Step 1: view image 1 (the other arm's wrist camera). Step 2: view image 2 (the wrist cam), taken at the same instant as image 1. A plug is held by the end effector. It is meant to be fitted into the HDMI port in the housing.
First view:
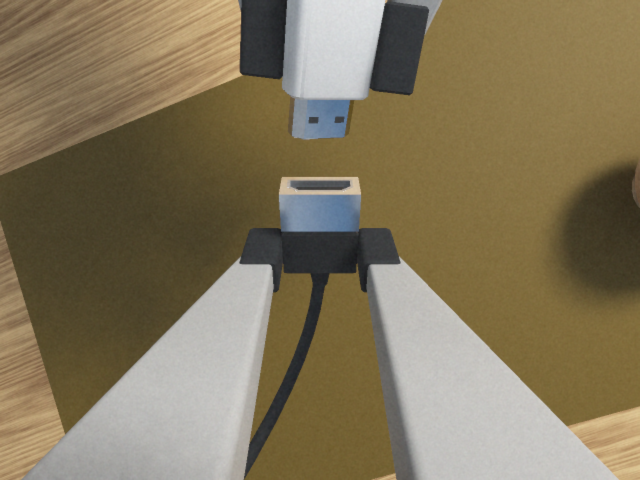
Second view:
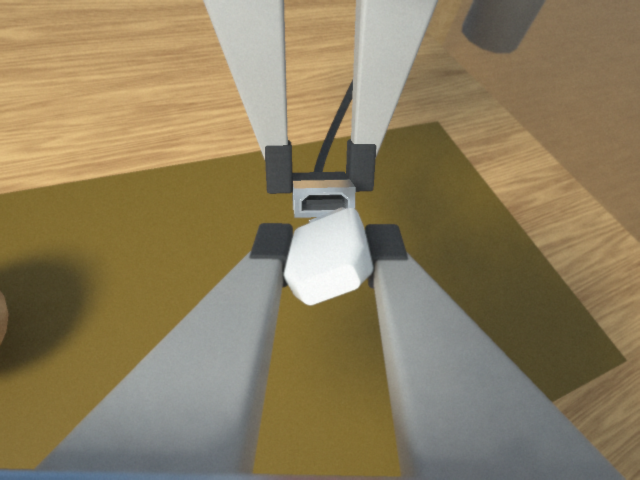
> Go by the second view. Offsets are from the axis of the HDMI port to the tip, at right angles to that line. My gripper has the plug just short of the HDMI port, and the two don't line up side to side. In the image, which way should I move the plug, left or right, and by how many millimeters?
Right, 0.7 mm
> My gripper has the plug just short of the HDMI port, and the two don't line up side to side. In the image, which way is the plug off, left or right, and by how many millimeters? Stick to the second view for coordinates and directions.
Left, 0.7 mm
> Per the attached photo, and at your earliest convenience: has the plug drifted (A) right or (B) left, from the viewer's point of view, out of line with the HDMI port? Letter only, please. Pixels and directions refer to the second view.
B
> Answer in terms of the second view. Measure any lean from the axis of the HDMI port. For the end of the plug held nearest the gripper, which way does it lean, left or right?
left
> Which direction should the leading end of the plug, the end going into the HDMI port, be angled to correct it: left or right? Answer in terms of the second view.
left
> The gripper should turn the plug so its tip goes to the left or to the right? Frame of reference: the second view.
So the tip goes to the left.
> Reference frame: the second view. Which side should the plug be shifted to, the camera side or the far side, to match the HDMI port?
The camera side, 1.8 mm.
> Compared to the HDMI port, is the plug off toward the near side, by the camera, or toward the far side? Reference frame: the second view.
Toward the far side, 1.8 mm.
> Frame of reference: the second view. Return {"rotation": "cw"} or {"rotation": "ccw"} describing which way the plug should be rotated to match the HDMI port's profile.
{"rotation": "cw"}
